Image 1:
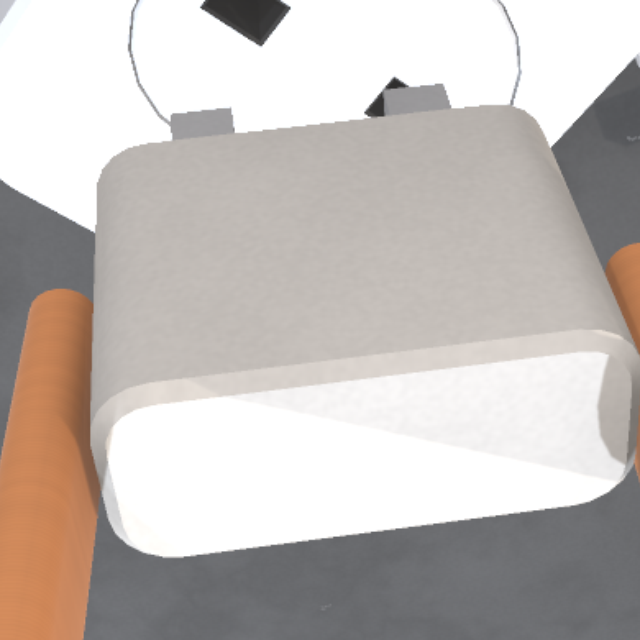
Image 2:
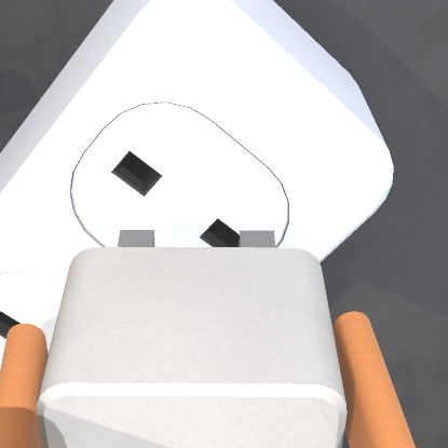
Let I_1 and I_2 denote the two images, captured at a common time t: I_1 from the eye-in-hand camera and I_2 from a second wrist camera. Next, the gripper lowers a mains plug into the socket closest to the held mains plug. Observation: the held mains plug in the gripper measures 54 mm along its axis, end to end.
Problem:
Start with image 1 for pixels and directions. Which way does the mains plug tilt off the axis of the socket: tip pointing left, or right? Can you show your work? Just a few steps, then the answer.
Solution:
Tip at [308, 113]
50 mm back along its center line: [368, 426]
If it were straight, that would be at [342, 431]
The difference has a component of 27.3 px right
At about 12.77 px/mm, that's 27.3 / 12.77 = 2.1 mm
Its back end leans asin(2.1 / 50) = 2° that way, so its tip points left
Final answer: left
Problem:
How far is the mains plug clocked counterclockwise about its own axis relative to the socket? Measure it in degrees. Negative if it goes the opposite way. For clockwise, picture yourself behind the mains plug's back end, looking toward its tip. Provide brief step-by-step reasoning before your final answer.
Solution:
Across its tip, its midline runs from [172, 128] to [443, 98]
Matched to the socket, that would run from [194, 42] to [413, 177]
So it's rolled about 41° counterclockwise
Final answer: 41
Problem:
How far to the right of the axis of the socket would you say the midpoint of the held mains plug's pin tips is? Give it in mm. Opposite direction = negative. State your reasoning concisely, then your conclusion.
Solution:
Tip at [308, 113], socket at [328, 61]
Gap along the axis ≈ 11.4 mm
Pushed straight in, it lands at [303, 61]
Its miss has a component of 24.9 px left
Scale that way ≈ 9.1 px/mm
Offset = 24.9 / 9.1 = 2.7 mm
Final answer: -2.7
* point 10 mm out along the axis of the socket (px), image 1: [334, 106]
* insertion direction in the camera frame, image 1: [-0.09, -0.64, 0.76]
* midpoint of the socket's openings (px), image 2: [181, 207]
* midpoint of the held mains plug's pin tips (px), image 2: [197, 238]
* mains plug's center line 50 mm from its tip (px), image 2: [192, 421]
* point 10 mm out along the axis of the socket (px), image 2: [182, 233]
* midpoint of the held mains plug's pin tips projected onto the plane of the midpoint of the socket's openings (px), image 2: [195, 208]
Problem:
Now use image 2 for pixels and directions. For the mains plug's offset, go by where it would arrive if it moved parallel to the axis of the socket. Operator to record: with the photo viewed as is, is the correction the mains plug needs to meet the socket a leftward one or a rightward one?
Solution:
Leftward
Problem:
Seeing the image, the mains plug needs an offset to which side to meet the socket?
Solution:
The left
